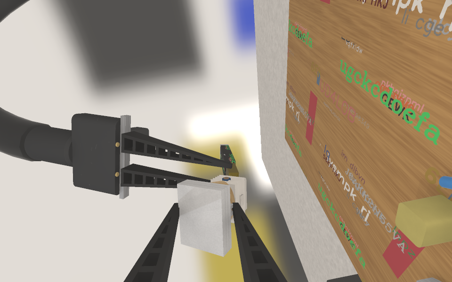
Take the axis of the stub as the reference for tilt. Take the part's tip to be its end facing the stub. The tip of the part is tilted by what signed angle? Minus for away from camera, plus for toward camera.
-12°
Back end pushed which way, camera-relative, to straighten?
Away from the camera.
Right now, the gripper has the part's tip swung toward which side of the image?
Right
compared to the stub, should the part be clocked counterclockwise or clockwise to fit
clockwise
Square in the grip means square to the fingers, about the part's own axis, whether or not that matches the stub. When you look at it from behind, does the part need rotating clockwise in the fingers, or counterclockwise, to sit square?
clockwise
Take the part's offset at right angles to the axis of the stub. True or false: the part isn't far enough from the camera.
True
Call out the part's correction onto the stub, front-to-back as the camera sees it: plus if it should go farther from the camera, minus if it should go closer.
+2.0 mm
